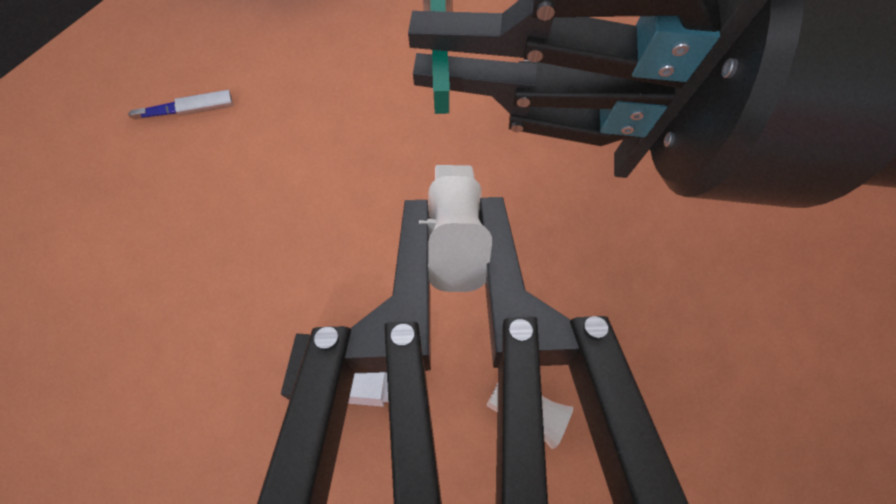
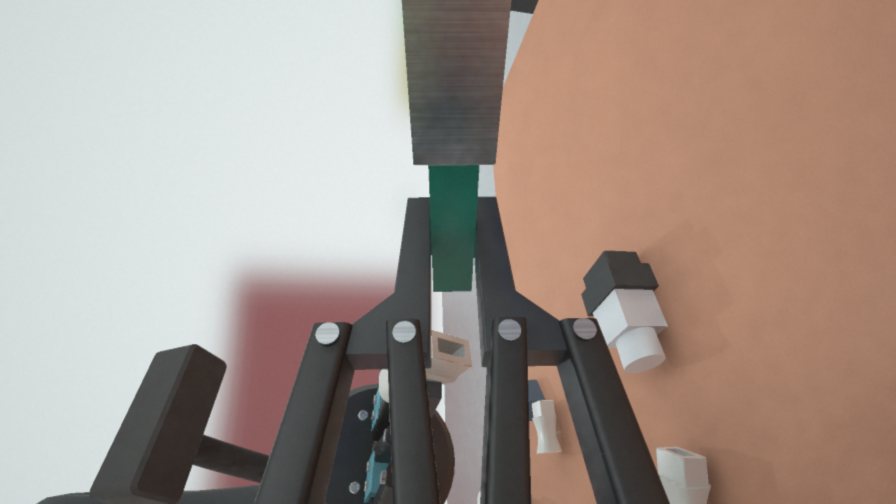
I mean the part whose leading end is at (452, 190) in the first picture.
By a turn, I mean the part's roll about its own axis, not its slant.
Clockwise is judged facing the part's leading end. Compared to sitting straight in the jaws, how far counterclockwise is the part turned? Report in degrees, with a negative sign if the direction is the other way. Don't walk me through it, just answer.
4.0
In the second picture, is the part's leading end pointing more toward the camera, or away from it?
toward
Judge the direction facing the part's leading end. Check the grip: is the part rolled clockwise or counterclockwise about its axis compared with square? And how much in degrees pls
counterclockwise, 4.0 degrees
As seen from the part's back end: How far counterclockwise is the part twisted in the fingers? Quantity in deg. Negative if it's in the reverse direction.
-4.0
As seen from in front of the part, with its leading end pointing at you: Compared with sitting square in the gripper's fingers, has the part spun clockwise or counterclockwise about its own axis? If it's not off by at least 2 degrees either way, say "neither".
counterclockwise
